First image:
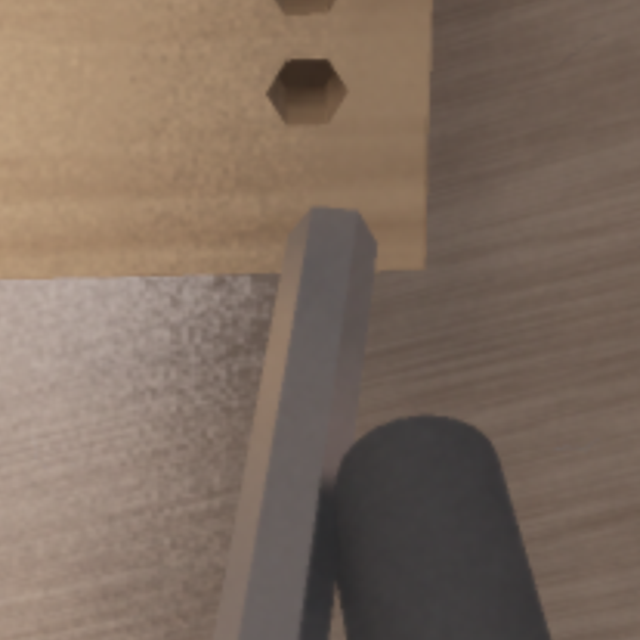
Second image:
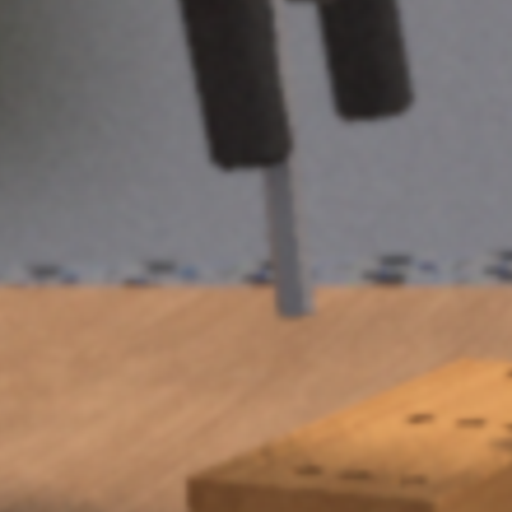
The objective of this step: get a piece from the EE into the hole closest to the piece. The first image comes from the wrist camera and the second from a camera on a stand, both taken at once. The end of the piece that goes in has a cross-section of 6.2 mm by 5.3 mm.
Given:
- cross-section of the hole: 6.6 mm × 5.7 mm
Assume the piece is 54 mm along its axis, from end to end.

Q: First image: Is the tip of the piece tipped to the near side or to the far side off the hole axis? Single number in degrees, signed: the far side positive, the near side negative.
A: -8

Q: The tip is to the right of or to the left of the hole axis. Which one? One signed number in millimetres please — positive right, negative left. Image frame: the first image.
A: 1.2

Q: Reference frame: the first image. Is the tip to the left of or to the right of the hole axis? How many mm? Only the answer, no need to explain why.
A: right, 1.2 mm

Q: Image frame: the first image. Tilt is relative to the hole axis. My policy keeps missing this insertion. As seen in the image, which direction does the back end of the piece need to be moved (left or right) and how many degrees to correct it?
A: Right, 8 degrees

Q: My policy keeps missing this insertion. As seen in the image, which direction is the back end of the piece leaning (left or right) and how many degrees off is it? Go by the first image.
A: Left, 8 degrees

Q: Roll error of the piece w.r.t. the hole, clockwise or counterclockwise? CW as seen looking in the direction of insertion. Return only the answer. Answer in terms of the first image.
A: clockwise
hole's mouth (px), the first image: (307, 92)
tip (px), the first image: (333, 236)
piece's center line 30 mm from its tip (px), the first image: (284, 554)
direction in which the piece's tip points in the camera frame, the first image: [0.18, -0.63, 0.76]
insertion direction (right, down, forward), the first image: [0.06, -0.52, 0.85]
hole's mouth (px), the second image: (305, 470)
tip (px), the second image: (296, 318)
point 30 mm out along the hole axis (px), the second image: (296, 281)
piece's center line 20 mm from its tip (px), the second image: (283, 186)
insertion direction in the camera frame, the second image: [0.04, 0.92, 0.38]
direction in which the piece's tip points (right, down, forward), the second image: [0.10, 0.97, 0.21]
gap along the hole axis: 24.5 mm
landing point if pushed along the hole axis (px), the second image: (304, 472)
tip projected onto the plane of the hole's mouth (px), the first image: (321, 87)

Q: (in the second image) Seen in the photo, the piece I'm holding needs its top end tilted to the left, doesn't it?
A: No

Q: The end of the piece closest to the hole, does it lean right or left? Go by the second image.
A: It leans right.

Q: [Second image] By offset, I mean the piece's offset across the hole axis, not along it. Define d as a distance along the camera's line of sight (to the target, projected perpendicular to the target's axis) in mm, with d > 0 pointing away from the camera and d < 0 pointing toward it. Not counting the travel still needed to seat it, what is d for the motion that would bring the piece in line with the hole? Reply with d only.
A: 1.2

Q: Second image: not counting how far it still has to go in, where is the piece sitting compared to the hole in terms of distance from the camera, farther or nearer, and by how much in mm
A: nearer, 1.2 mm
